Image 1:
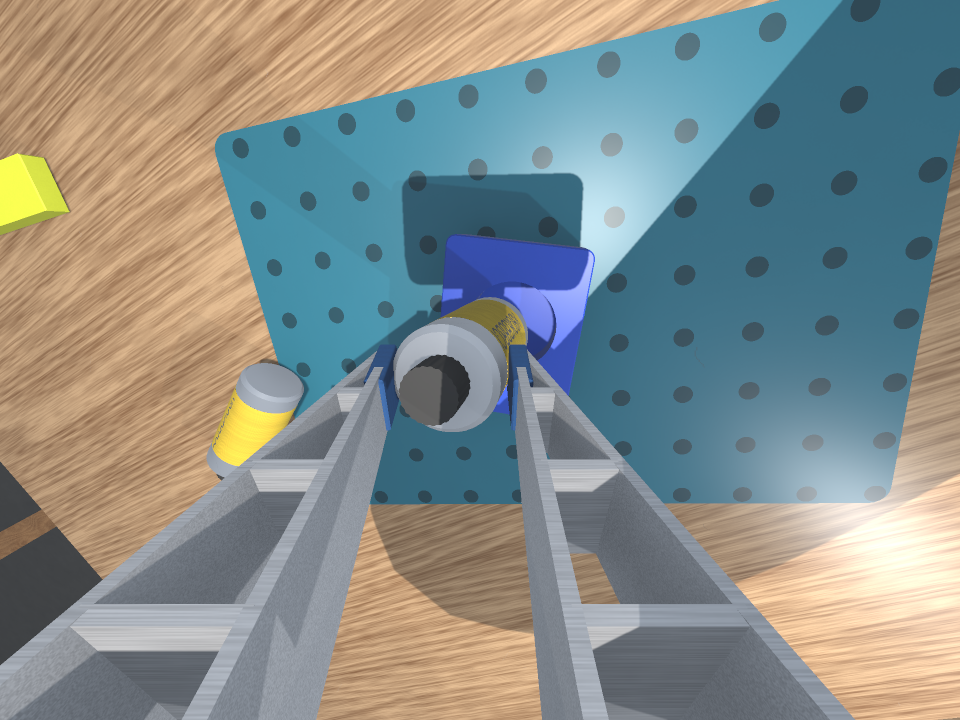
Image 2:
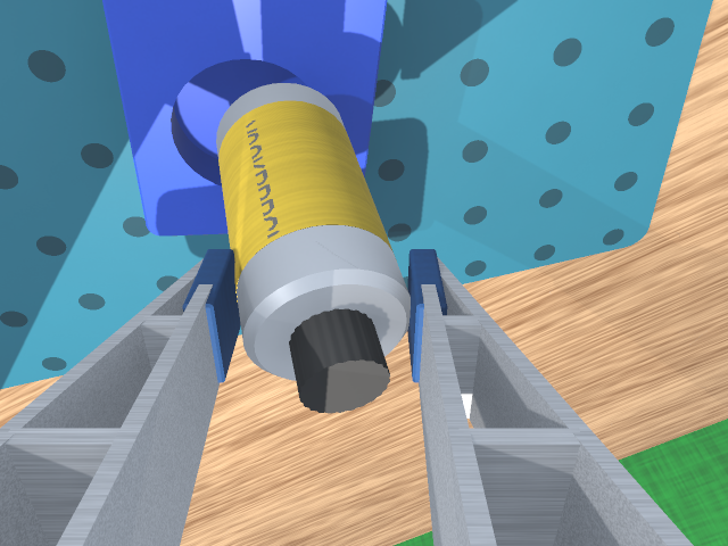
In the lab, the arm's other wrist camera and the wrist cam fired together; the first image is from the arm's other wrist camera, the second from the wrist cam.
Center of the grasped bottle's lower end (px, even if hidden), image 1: (491, 333)
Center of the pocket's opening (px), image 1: (511, 326)
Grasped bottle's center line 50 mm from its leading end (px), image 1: (461, 363)
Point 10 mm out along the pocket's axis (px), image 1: (509, 331)
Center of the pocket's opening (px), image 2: (249, 130)
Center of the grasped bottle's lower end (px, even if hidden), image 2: (280, 137)
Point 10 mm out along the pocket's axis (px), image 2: (250, 150)
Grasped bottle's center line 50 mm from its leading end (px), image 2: (313, 266)
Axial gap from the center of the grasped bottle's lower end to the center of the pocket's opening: 8.3 mm
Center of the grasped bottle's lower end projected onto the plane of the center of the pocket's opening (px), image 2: (278, 121)
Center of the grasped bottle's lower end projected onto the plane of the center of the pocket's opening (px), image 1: (493, 329)

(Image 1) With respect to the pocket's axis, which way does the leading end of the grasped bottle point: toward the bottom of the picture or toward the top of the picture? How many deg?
Down, 1.8 degrees

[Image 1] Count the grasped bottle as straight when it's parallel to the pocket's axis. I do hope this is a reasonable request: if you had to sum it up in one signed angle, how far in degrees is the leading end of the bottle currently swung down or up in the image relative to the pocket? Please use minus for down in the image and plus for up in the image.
-1.8°

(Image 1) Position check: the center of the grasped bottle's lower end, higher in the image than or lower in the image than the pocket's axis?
Lower

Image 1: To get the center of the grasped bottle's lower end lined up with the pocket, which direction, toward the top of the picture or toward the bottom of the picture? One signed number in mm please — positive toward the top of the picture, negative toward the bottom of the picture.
+2.2

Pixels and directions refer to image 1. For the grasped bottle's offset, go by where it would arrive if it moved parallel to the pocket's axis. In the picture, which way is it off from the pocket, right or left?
left

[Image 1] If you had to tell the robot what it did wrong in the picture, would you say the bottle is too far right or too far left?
I'd say it's too far left.

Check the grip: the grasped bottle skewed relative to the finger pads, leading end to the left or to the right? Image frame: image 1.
Right
